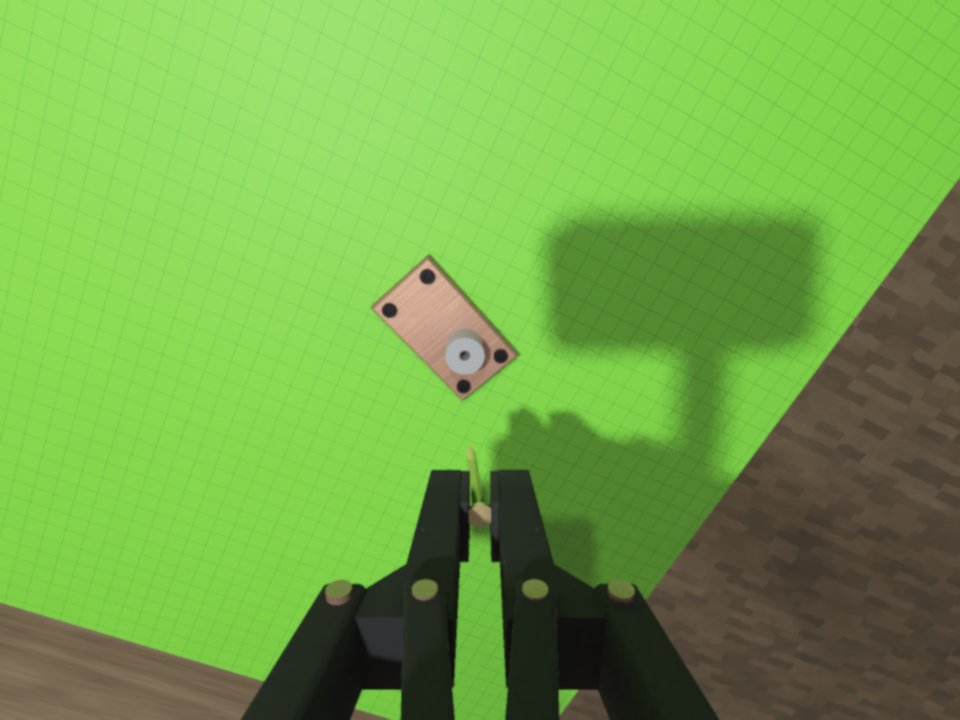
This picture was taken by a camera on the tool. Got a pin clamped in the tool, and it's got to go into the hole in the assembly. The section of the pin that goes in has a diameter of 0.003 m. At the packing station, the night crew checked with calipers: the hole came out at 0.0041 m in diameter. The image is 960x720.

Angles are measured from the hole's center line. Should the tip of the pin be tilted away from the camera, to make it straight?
Yes

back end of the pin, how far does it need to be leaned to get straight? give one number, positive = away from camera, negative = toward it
-2°

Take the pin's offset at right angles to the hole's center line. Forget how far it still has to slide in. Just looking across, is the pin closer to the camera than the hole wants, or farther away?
farther away

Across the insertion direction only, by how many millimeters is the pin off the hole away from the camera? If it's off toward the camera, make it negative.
+3 mm

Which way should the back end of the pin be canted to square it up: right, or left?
It should be canted left.
